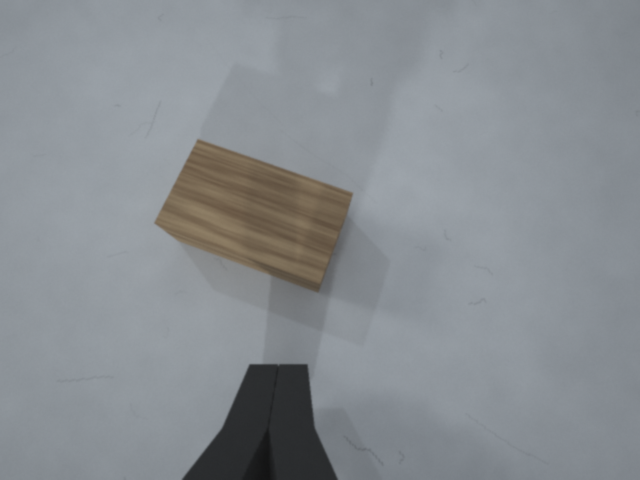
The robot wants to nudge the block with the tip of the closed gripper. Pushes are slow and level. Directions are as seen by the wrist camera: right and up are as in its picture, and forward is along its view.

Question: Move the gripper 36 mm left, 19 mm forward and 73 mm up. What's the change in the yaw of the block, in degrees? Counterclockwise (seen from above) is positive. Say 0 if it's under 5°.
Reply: -33
